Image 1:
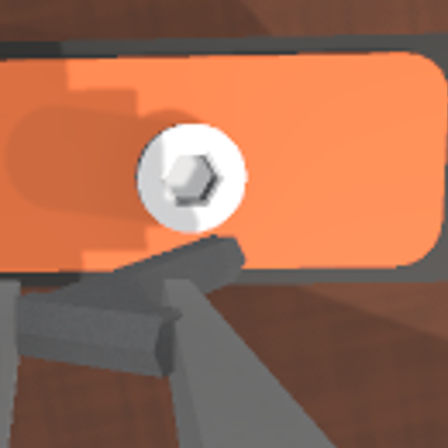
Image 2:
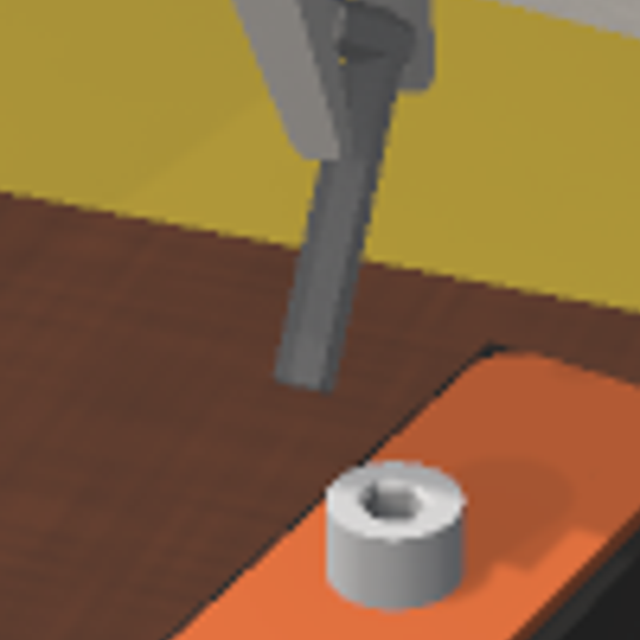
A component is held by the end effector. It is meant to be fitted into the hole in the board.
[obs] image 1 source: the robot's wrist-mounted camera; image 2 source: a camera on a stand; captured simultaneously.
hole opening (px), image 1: (191, 178)
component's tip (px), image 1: (224, 257)
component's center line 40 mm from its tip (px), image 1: (43, 330)
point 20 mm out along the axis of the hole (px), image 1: (208, 186)
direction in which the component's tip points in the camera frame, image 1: [0.56, -0.24, 0.79]
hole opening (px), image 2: (394, 500)
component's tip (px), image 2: (302, 387)
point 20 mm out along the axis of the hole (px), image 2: (391, 341)
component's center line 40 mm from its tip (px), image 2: (380, 24)
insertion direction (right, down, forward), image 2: [0.04, 0.93, 0.37]
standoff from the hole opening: 12.8 mm
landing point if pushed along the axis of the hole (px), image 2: (305, 488)
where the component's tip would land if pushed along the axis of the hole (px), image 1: (213, 246)
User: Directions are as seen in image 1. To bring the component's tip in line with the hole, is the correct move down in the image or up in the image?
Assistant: up
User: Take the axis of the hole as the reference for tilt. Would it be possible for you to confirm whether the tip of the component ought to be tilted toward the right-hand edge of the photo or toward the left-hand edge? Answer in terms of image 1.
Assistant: It ought to be tilted toward the left-hand edge.
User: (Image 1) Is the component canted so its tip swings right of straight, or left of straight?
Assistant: Right
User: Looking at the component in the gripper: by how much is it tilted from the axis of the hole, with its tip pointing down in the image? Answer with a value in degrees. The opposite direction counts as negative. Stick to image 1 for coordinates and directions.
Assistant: -4.6
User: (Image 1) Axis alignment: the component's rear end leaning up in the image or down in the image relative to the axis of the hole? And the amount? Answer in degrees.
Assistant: down, 4.6°
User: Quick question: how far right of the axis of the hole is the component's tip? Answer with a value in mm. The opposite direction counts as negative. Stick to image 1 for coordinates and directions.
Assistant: 3.2
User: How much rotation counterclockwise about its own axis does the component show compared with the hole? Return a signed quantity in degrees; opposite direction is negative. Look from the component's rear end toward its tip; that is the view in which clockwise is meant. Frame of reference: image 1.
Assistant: 0.1
